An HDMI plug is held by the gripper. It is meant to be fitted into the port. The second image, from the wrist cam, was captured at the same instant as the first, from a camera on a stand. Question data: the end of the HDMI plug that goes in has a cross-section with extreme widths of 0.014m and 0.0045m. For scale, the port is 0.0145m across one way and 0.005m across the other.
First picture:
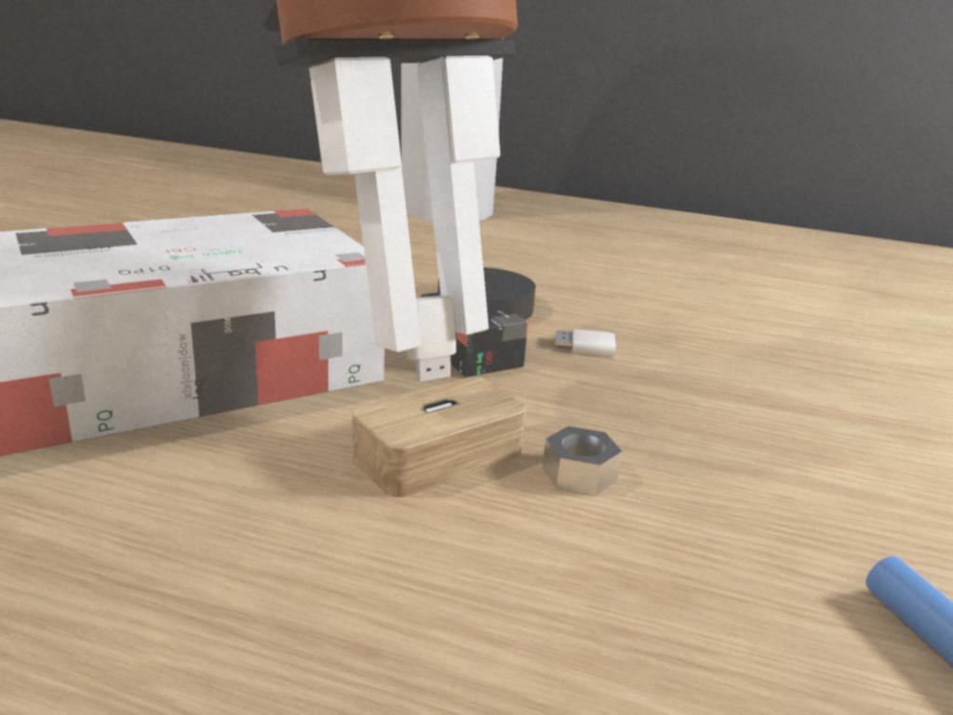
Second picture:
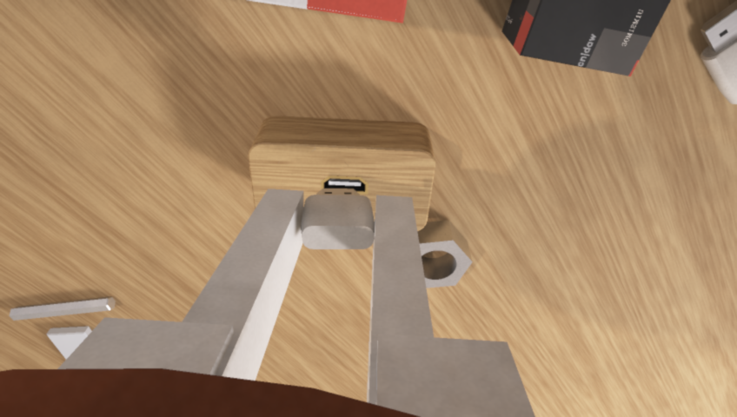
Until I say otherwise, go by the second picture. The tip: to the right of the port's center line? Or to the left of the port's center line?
Left
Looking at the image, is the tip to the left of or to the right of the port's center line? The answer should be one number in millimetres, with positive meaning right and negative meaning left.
-1.8
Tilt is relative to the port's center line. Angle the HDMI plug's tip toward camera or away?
toward
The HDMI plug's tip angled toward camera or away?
away
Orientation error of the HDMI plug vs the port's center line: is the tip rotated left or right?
Left
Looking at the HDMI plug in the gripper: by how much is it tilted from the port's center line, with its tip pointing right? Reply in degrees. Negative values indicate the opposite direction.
-2.8
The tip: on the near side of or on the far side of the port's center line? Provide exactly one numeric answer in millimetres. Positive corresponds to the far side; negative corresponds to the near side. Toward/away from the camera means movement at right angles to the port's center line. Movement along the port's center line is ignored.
-3.0
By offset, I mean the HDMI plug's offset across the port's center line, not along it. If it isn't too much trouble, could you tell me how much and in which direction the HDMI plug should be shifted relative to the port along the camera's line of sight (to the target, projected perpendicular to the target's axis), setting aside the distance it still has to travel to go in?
3.0 mm away from the camera
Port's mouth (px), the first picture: (439, 405)
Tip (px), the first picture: (432, 378)
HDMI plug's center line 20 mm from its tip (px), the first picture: (430, 327)
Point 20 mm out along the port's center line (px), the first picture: (441, 358)
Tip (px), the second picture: (337, 194)
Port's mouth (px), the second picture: (344, 184)
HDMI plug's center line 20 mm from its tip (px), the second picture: (338, 220)
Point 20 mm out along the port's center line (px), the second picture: (340, 220)
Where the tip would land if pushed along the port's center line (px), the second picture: (340, 177)
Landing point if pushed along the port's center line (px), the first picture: (431, 402)
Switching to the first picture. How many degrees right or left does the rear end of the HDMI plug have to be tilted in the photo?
4.4° right.
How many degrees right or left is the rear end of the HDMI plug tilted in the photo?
4.4° left.
